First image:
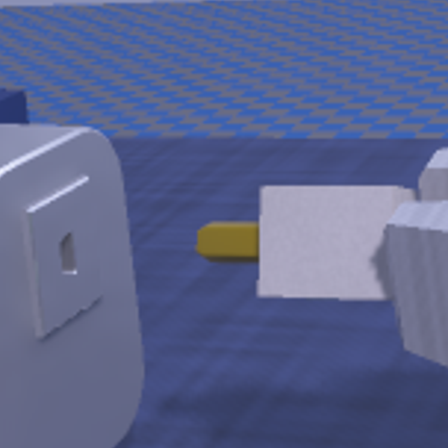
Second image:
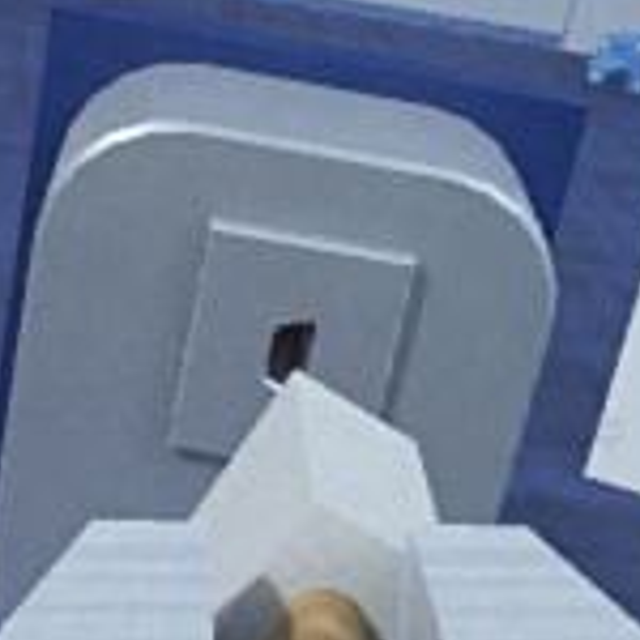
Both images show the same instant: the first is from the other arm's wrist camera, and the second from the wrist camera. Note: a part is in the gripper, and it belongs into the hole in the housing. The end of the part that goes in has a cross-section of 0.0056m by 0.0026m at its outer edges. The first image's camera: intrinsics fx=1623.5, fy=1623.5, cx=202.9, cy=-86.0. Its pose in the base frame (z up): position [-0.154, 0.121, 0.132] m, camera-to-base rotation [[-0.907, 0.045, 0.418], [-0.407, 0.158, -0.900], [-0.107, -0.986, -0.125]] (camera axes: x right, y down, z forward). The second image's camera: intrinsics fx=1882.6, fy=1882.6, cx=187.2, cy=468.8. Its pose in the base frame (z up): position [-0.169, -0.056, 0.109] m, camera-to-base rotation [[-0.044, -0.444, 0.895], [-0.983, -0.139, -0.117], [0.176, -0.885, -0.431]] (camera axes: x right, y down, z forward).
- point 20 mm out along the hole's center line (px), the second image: [293, 467]
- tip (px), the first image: [200, 242]
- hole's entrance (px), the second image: [289, 357]
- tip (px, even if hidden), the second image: [280, 430]
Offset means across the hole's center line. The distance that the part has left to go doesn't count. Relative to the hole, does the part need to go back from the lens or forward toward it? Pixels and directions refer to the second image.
Back from the lens, 5 mm.
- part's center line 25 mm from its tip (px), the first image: [365, 243]
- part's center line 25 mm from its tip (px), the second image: [298, 602]
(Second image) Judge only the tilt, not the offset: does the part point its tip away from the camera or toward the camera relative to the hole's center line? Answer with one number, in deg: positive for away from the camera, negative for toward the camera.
+3
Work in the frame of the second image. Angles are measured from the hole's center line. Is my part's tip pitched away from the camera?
Yes.
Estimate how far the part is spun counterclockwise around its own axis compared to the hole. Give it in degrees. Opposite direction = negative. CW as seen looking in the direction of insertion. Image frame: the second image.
-22
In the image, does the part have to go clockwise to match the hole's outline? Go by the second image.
No.
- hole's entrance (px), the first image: [68, 255]
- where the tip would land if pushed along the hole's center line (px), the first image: [57, 231]
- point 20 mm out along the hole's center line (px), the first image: [185, 264]
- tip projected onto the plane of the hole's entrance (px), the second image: [277, 302]
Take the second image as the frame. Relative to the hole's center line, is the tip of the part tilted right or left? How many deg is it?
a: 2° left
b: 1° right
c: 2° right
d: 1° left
a
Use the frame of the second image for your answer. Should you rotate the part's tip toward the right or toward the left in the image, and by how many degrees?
Toward the right, 2°
